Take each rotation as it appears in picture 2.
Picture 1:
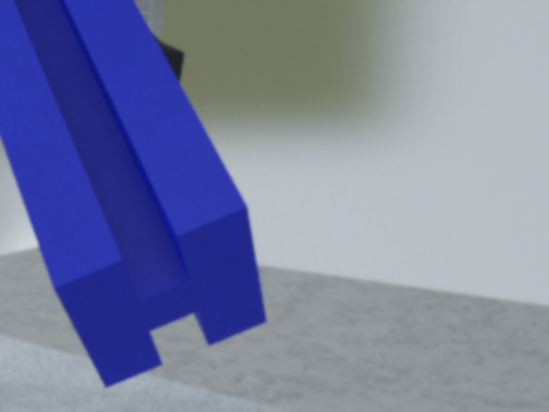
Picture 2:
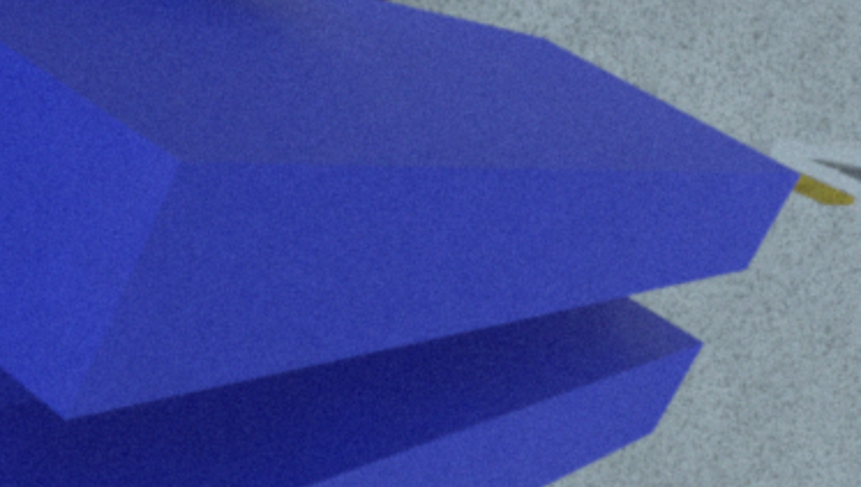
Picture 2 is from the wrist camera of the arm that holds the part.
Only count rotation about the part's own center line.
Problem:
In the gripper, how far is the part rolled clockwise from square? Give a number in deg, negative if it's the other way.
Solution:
30.3

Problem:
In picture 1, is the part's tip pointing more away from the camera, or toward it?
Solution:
Toward

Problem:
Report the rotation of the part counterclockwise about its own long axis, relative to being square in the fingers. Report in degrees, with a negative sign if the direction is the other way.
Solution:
-30.3
